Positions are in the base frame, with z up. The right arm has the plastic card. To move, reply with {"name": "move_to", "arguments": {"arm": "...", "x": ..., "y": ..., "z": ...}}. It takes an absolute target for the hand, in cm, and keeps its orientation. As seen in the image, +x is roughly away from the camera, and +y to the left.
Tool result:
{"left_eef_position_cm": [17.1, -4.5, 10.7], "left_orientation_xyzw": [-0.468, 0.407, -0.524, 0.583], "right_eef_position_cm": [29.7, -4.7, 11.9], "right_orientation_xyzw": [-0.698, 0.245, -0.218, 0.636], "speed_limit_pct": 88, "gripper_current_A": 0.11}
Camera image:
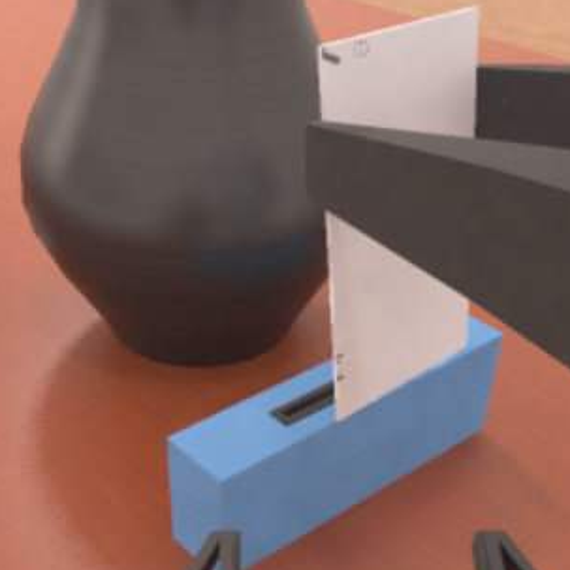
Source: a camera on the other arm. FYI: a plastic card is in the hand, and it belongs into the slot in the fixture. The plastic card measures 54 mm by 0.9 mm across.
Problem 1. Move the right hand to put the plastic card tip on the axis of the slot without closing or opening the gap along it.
{"name": "move_to", "arguments": {"arm": "right", "x": 32.1, "y": -3.4, "z": 11.9}}

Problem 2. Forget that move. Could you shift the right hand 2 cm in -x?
{"name": "move_to", "arguments": {"arm": "right", "x": 27.7, "y": -4.7, "z": 11.9}}
